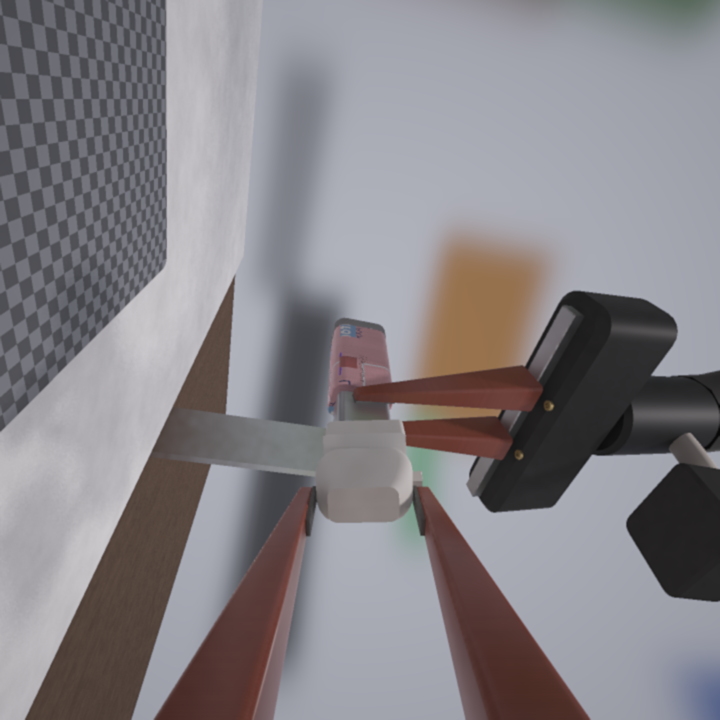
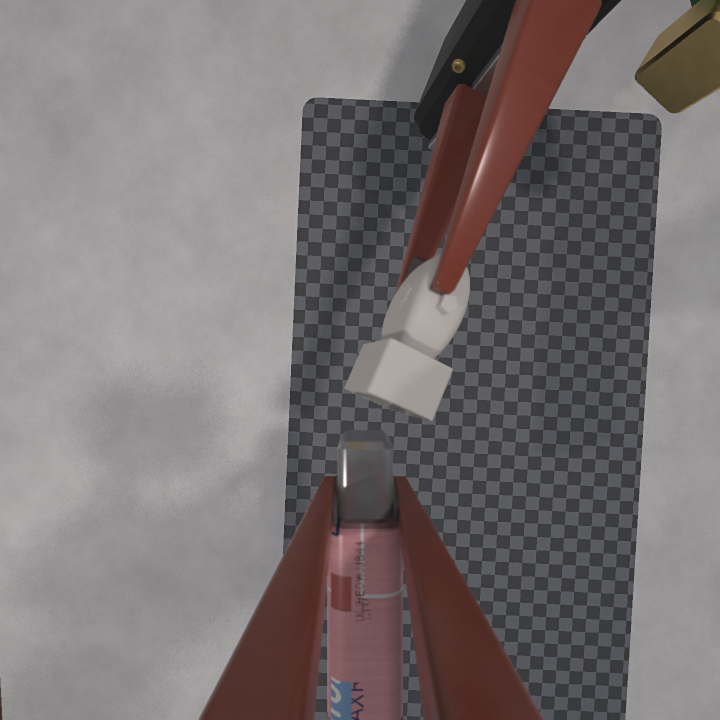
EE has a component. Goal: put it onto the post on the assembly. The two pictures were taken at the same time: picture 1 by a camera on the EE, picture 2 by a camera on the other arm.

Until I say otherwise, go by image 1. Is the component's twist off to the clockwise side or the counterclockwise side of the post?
counterclockwise

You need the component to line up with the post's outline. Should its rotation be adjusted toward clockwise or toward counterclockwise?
It should be adjusted toward clockwise.

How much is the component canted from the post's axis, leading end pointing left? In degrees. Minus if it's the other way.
-2

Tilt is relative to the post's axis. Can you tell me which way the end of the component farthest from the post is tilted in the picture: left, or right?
Left

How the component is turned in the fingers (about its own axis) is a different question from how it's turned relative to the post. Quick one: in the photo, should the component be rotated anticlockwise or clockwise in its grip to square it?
It should be rotated clockwise in its grip.

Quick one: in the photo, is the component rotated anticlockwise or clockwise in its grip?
It's rotated anticlockwise in its grip.

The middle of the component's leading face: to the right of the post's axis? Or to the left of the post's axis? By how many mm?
1.3 mm right

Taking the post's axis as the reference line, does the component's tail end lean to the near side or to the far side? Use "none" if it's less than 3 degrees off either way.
near side

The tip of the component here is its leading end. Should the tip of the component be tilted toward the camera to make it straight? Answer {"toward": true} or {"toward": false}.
{"toward": true}

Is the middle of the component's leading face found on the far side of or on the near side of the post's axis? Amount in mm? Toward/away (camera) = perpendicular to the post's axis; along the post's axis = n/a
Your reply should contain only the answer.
6.0 mm to the near side

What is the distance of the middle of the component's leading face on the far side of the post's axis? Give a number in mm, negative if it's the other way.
-6.0
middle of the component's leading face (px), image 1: (365, 446)
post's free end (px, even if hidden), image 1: (362, 439)
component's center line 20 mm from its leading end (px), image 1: (364, 466)
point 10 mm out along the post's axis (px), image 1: (362, 457)
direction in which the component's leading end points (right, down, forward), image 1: [0.03, -0.16, 0.99]
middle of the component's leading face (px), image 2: (384, 403)
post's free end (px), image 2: (364, 435)
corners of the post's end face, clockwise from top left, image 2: (346, 429), (382, 429), (386, 441), (344, 441)
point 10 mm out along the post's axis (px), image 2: (364, 403)
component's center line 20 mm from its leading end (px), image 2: (408, 345)
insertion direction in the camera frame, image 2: [0.00, 1.00, 0.00]
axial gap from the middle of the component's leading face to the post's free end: 9.8 mm
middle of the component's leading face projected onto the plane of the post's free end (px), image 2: (384, 435)
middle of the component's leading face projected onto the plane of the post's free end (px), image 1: (364, 429)

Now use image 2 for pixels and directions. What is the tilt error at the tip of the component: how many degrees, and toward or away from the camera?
10° toward the camera

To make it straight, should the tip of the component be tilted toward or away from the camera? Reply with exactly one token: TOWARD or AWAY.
AWAY
